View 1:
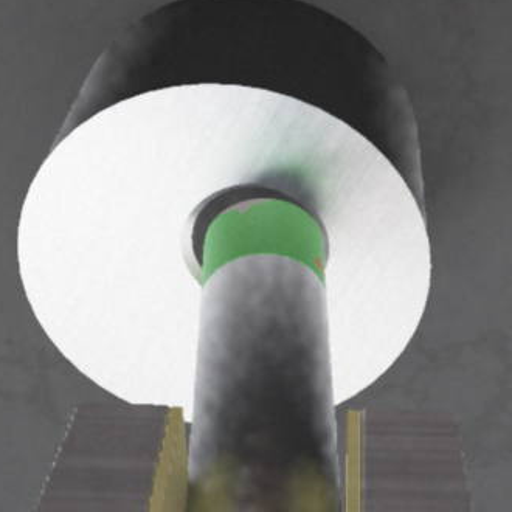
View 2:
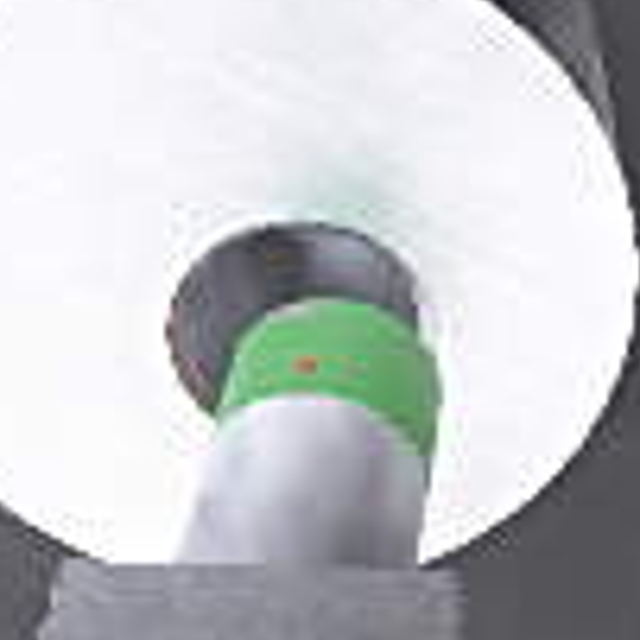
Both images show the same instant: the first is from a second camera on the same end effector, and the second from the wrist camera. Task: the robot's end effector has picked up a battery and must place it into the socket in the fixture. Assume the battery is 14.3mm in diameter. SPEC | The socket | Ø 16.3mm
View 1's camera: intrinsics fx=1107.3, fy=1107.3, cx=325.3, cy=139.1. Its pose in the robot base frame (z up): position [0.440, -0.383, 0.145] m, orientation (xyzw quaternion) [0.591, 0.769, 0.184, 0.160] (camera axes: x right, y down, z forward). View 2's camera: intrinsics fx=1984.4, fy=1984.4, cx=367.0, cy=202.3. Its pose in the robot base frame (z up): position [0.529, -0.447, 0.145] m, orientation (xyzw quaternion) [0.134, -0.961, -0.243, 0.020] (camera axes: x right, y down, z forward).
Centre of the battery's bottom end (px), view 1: (264, 244)
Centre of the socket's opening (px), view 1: (255, 247)
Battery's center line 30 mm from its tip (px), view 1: (263, 437)
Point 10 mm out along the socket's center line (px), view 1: (248, 295)
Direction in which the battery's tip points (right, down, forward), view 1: [-0.04, -0.55, 0.83]
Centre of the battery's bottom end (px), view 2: (338, 382)
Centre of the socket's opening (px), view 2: (301, 339)
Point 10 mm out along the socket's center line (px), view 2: (292, 422)
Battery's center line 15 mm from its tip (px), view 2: (304, 532)
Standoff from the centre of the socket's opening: 3.1 mm
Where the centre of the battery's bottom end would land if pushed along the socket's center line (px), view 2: (340, 357)
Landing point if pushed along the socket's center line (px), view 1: (266, 230)
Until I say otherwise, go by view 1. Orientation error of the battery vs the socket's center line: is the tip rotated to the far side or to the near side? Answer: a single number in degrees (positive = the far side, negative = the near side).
-5
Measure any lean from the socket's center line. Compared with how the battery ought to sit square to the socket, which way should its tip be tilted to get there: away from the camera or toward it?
Away from the camera
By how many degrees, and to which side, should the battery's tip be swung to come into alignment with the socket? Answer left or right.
5 degrees, right
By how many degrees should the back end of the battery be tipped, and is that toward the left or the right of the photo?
5°, toward the left.
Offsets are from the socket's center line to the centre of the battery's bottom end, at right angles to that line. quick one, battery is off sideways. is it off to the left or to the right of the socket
to the right
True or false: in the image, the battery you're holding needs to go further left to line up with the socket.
True
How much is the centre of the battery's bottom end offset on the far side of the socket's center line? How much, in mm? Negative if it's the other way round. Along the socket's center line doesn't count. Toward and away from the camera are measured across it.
-2.8
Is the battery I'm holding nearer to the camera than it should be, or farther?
It's nearer than it should be.
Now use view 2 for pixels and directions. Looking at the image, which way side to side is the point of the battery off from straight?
Right
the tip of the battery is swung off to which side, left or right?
right
